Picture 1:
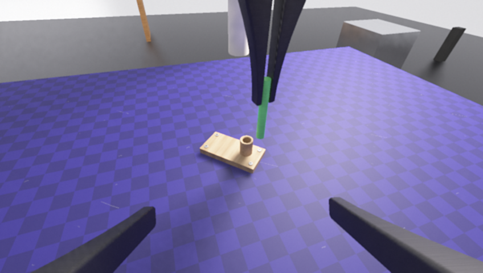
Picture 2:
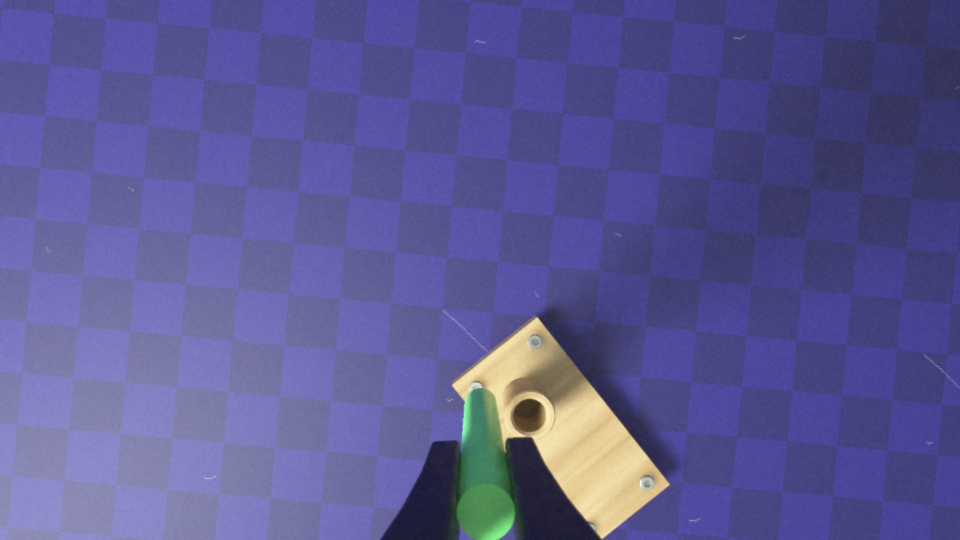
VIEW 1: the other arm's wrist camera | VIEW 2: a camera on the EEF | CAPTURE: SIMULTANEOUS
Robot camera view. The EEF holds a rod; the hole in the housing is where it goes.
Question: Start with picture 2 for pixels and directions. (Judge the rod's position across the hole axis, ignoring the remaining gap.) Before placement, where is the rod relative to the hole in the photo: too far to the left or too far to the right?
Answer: It's too far to the left.

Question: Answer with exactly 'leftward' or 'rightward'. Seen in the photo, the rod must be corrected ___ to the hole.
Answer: rightward

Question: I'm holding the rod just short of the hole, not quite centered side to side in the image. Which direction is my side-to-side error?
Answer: Leftward.

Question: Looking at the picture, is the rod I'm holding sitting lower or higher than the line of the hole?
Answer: higher

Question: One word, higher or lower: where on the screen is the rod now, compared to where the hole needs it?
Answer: higher
